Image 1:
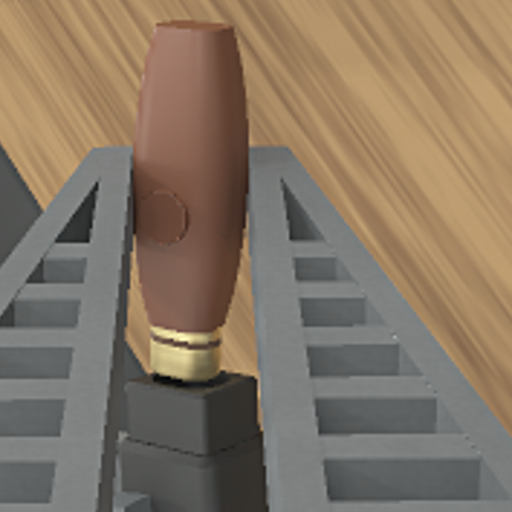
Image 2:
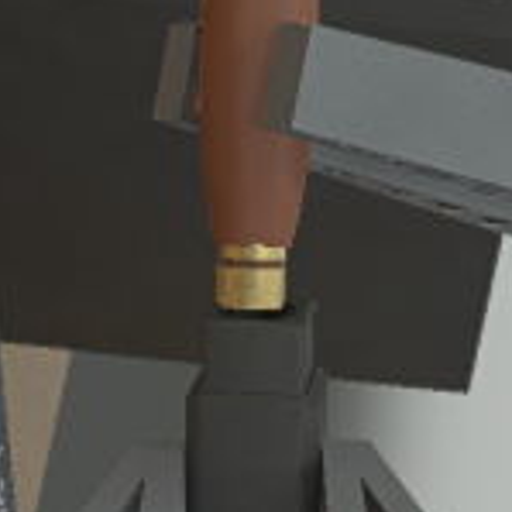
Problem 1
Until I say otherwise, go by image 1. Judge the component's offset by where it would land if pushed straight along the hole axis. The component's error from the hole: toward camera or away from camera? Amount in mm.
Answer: Away from camera, 1.6 mm.
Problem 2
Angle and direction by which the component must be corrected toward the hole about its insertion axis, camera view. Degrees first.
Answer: 11° clockwise
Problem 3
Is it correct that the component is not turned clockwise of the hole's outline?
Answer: Yes
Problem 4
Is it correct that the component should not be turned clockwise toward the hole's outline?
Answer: No
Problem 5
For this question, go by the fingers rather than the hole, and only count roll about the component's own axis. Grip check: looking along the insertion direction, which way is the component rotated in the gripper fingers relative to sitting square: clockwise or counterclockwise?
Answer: Clockwise
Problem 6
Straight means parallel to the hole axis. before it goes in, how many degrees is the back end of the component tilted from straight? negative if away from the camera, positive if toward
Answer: +5°
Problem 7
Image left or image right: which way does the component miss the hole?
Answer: Image left
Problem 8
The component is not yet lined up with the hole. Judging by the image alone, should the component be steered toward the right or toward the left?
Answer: Toward the right
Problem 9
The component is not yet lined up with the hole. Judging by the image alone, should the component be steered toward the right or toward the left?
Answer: Toward the right
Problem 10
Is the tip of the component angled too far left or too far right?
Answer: Too far left
